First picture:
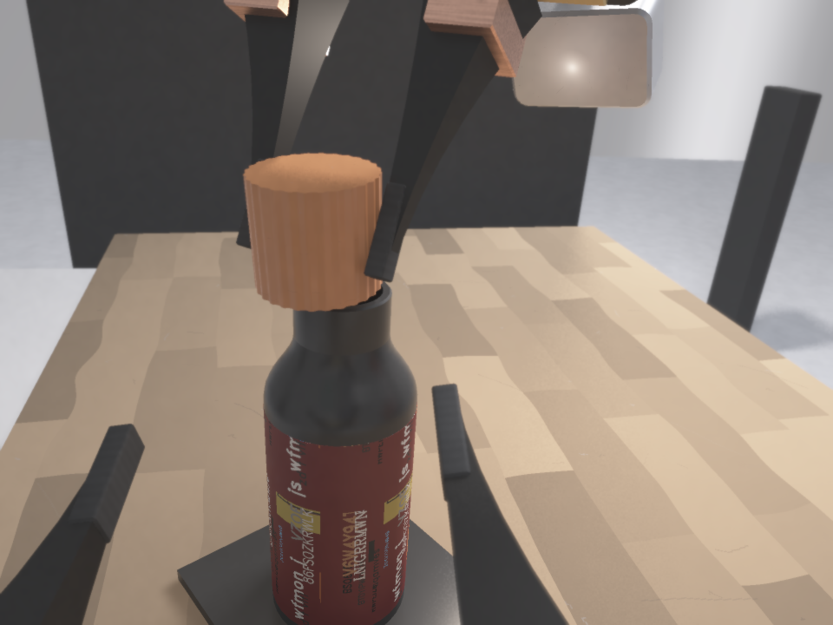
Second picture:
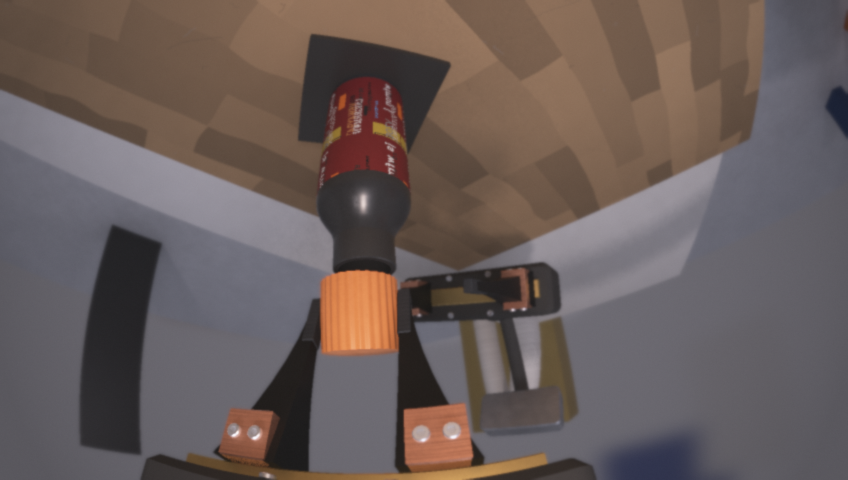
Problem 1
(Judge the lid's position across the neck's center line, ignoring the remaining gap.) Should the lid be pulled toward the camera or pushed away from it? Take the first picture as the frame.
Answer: pushed
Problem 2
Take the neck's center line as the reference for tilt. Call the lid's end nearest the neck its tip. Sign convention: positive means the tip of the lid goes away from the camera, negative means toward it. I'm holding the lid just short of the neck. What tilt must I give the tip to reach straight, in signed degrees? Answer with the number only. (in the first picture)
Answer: -3
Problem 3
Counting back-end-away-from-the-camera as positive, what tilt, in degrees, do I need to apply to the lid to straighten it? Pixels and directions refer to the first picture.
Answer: 3 degrees
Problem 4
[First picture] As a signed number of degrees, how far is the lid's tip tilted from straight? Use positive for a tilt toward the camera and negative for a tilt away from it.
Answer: -3°
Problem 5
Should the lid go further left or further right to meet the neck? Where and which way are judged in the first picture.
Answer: right
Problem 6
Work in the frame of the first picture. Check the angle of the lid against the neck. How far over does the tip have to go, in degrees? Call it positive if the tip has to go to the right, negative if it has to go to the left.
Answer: -2°
